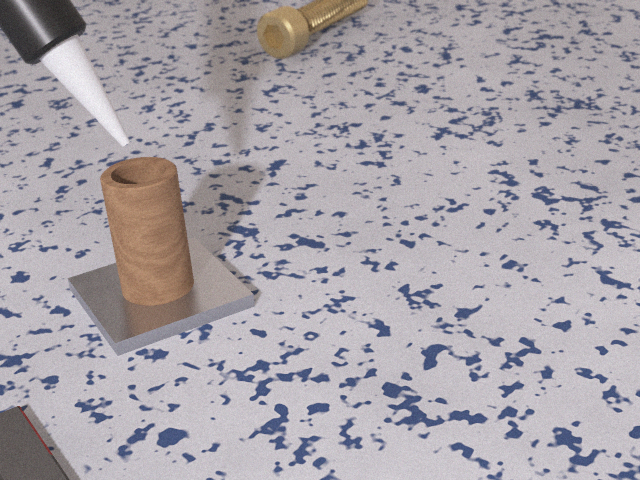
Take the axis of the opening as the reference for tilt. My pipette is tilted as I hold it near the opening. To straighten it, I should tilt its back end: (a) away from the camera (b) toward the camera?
b
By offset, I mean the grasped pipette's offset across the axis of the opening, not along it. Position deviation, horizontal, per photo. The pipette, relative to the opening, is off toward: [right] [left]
Left
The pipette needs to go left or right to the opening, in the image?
Right
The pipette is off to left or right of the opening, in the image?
Left
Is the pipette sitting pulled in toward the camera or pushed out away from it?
Pushed out away from the camera, 2.7 mm.
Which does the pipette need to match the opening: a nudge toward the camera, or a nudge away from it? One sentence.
It needs a nudge toward the camera.
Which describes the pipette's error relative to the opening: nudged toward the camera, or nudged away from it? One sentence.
It's nudged away from the camera.
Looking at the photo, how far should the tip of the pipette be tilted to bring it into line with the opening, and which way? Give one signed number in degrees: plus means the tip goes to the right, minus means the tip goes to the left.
-25°
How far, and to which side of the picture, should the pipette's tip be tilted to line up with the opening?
25° to the left
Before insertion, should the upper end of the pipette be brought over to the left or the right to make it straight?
right
